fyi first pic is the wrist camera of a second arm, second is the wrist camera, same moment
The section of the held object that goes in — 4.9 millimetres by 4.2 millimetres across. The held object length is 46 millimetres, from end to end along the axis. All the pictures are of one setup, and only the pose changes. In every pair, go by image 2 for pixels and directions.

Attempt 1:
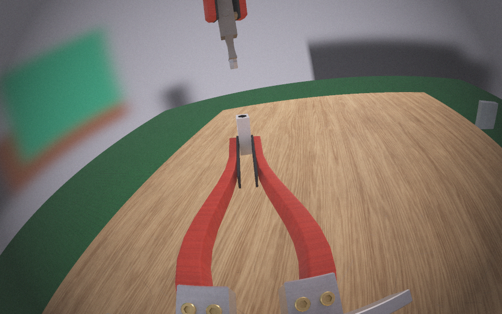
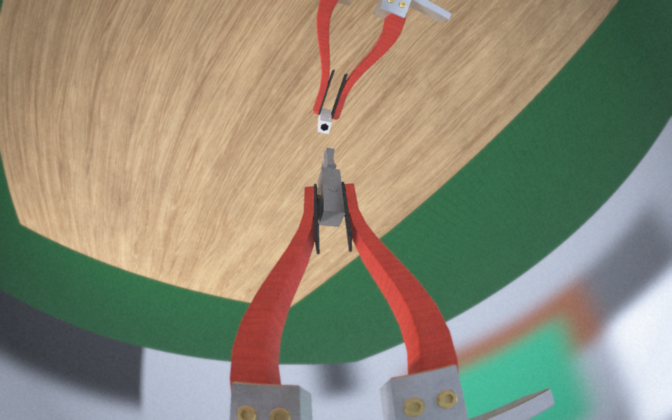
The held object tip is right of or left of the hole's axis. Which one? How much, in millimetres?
right, 1 mm
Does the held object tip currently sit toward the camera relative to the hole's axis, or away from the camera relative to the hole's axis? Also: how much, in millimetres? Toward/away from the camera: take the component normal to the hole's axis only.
away, 3 mm
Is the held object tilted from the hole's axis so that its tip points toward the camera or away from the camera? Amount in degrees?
toward, 7°
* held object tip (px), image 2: (326, 152)
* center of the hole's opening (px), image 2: (324, 127)
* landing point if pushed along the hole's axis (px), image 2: (326, 131)
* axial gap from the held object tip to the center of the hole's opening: 28 mm

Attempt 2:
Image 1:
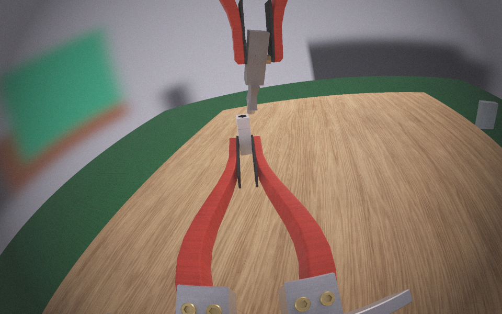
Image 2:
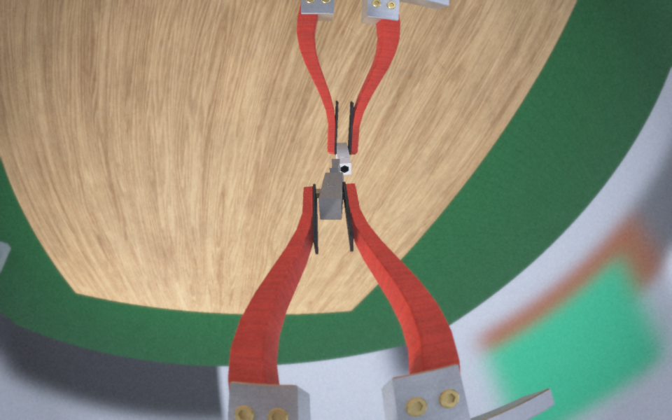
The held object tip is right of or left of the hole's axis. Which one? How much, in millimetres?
left, 4 mm
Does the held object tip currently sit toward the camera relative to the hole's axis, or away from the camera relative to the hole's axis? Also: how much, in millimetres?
toward, 4 mm
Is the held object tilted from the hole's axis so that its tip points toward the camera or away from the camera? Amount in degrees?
away, 15°
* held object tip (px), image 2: (336, 167)
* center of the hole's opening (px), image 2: (344, 169)
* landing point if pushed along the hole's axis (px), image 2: (336, 165)
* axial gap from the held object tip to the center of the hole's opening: 3 mm
